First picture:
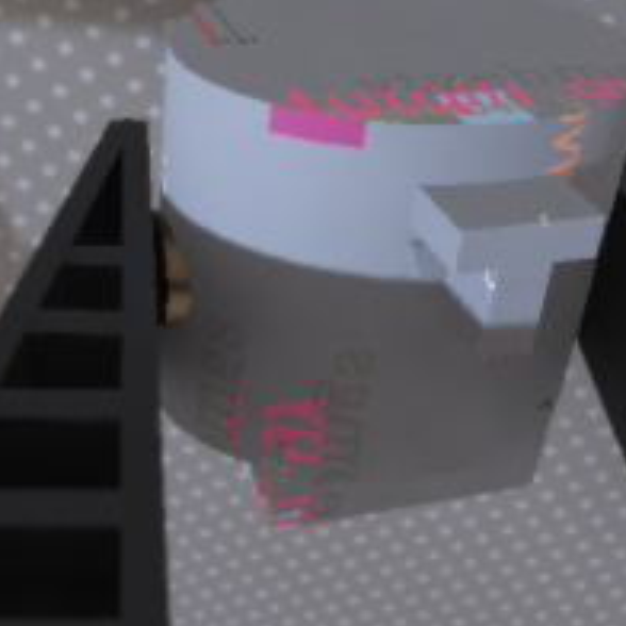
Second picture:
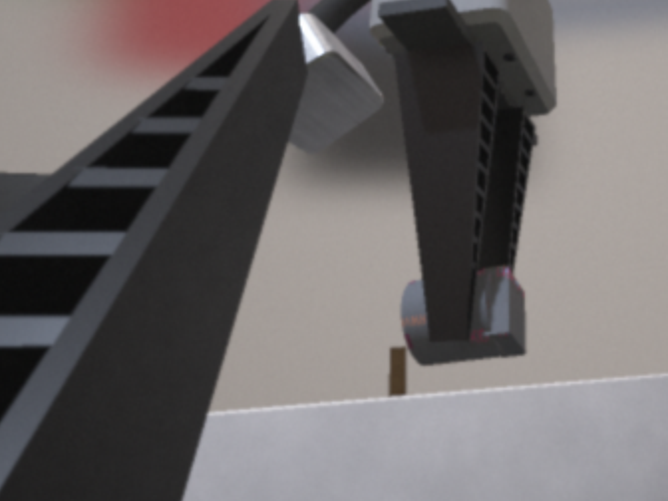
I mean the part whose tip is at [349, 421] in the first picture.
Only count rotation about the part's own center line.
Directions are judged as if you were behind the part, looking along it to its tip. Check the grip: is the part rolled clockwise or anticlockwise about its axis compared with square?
anticlockwise
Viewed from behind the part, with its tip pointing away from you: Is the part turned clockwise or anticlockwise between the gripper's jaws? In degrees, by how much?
anticlockwise, 13.1°
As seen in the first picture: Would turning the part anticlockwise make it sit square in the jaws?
no
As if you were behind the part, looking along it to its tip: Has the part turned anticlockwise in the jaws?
yes
